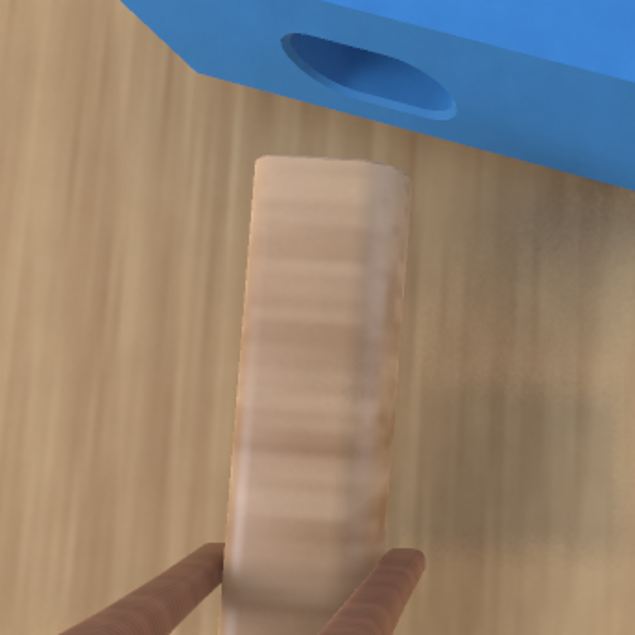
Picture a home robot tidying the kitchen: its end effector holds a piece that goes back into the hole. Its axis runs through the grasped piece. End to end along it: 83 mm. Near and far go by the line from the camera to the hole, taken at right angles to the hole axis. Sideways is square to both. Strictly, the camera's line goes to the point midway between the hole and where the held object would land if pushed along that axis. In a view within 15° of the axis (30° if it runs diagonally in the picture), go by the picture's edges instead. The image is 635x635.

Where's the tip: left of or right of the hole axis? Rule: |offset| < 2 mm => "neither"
neither
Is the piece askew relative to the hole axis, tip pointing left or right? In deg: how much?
13° left
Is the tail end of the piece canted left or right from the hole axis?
right
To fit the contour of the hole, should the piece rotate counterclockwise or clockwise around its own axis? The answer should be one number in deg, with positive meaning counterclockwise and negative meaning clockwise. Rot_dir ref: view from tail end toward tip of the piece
0
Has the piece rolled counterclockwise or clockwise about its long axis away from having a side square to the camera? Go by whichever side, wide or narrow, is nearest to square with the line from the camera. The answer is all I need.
counterclockwise
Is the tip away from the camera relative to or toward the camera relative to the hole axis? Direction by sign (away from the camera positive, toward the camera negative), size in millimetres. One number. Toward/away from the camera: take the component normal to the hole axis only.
-0.6
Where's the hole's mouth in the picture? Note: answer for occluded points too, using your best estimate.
[371, 79]
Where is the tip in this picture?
[335, 170]
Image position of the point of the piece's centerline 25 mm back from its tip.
[323, 328]
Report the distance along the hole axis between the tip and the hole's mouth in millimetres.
16.5 mm
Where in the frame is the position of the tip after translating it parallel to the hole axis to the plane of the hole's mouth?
[369, 76]
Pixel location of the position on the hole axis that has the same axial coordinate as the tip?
[337, 172]
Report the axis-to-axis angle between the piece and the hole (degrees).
13
